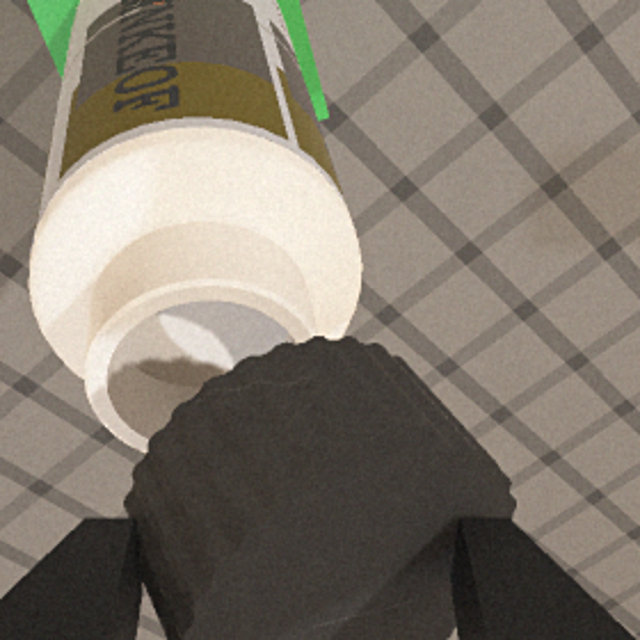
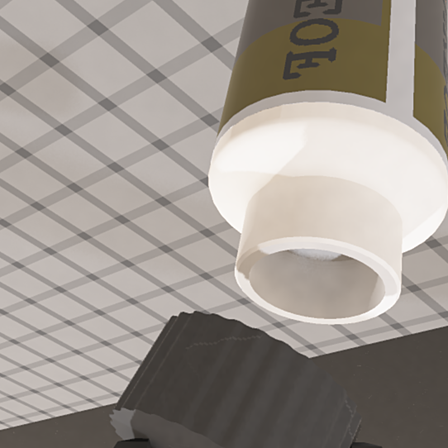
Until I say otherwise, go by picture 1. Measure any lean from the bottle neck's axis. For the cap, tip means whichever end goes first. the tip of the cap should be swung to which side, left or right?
right

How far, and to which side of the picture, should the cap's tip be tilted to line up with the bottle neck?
18° to the right

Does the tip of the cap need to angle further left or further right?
Further right

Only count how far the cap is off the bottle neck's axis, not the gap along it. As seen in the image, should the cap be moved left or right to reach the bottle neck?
Left

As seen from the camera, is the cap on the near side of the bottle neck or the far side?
near

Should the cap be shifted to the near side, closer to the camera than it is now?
No
